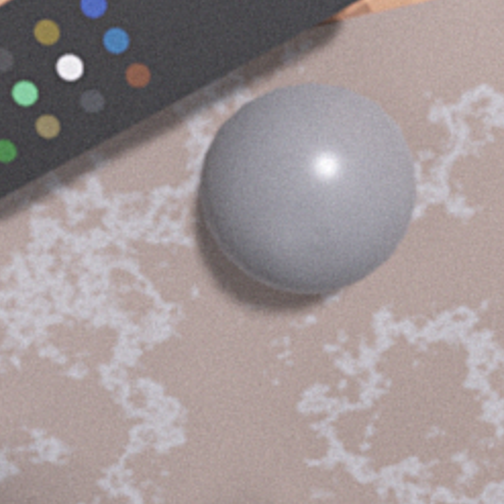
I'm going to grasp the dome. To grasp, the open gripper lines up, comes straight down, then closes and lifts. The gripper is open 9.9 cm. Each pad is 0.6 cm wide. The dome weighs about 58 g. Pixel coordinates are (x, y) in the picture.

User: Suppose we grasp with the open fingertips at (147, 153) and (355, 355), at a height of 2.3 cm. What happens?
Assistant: It slips out as the fingers close.
